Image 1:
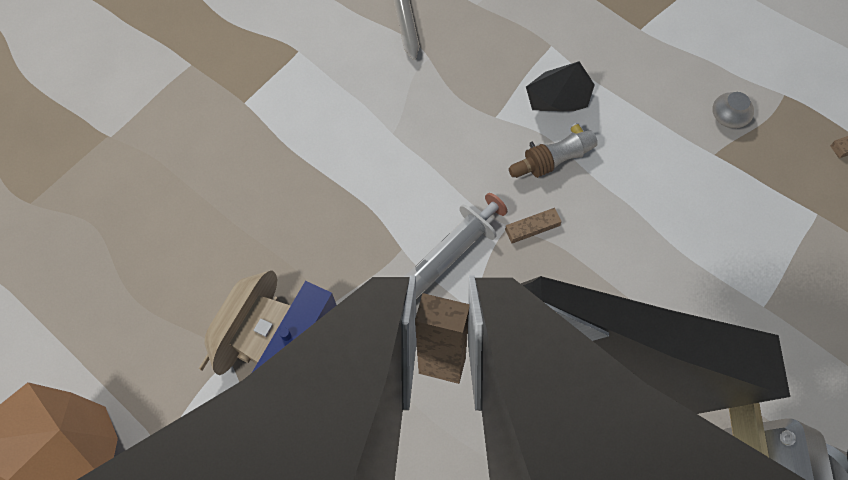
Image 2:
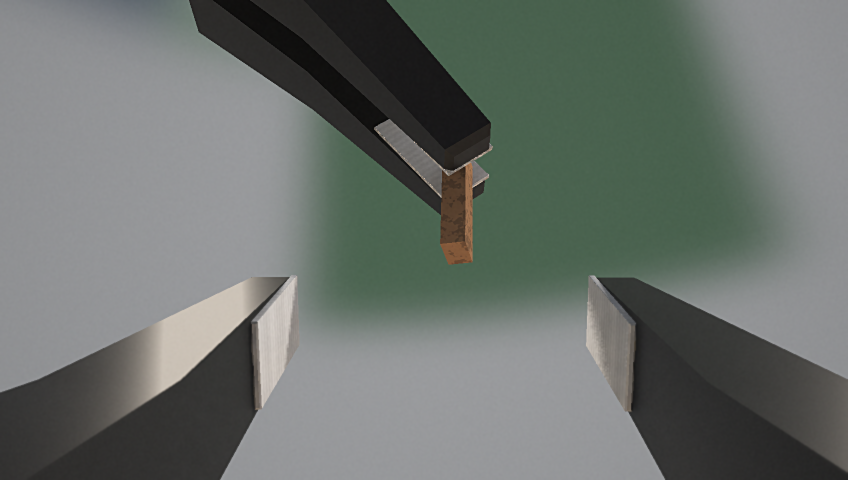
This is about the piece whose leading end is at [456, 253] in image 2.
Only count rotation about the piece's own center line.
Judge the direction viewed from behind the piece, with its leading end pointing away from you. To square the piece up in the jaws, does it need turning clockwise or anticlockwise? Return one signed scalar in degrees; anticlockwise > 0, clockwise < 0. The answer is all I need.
14
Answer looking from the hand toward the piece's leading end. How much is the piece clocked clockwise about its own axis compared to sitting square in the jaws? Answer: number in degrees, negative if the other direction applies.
14
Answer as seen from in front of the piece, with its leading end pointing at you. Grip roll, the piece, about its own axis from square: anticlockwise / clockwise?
anticlockwise
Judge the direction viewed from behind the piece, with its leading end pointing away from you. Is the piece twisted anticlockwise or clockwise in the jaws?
clockwise
